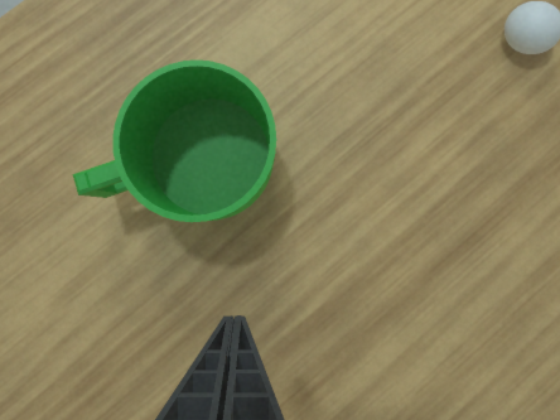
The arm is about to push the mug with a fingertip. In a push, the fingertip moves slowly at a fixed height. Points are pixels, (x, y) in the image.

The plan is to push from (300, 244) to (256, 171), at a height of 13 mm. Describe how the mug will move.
It slides, and turns counterclockwise by about 10° (seen from above).

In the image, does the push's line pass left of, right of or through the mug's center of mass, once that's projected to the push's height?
Right of it

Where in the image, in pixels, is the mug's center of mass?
(196, 153)

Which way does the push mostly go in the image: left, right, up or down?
up
